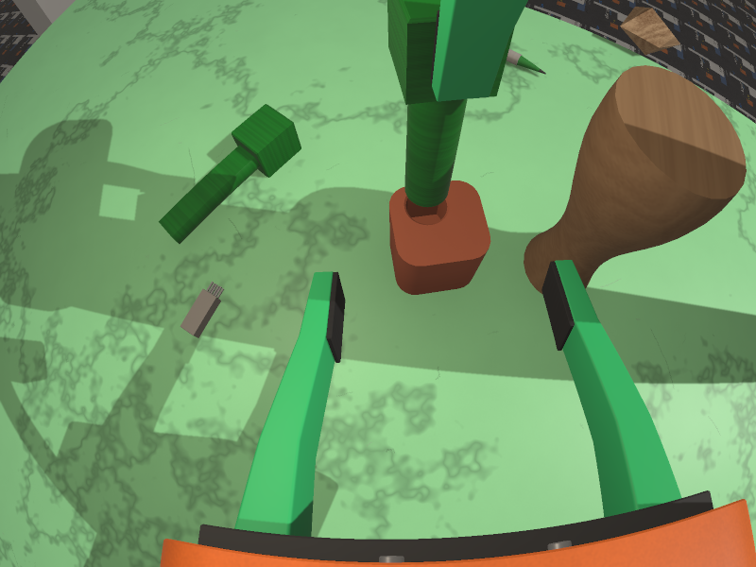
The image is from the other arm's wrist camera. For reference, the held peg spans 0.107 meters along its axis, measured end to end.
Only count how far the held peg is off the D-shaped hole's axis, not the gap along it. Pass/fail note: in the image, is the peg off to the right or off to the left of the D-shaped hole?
Off to the left
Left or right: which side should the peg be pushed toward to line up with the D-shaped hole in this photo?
right
